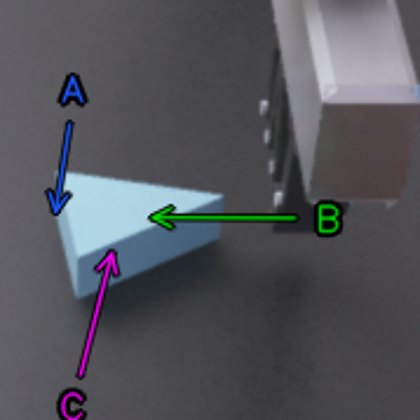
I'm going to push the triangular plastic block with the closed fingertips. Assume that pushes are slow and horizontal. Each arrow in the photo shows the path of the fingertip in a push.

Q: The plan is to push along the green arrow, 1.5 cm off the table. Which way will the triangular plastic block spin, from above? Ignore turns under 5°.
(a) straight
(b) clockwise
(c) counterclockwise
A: c
